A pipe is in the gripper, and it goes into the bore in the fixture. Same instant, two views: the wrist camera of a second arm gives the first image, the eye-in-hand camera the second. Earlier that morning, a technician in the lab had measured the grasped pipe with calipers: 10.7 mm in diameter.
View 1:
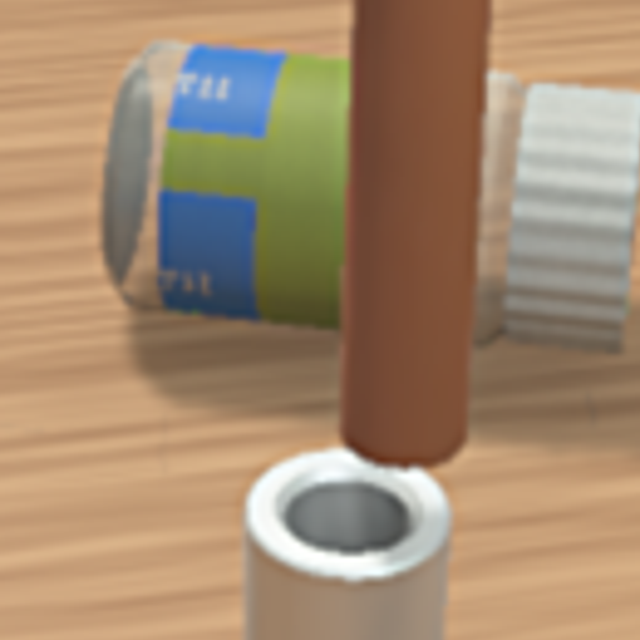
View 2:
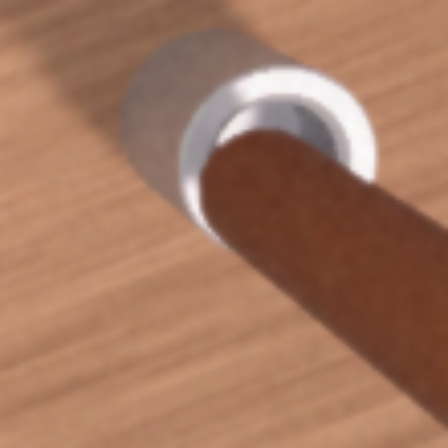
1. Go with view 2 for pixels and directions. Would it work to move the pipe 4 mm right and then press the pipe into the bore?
Yes. It's already straight, so go ahead.
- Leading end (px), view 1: [402, 433]
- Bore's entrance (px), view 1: [348, 508]
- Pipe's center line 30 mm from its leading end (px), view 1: [417, 113]
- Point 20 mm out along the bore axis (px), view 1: [355, 307]
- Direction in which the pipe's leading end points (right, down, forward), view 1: [-0.01, 0.89, 0.46]
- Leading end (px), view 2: [260, 189]
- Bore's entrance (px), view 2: [279, 164]
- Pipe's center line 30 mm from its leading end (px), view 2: [403, 292]
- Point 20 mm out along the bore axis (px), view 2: [366, 222]
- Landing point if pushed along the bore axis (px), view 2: [229, 167]
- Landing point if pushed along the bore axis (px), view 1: [399, 512]
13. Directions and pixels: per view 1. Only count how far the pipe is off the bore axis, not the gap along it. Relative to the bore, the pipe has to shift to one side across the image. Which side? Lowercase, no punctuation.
left
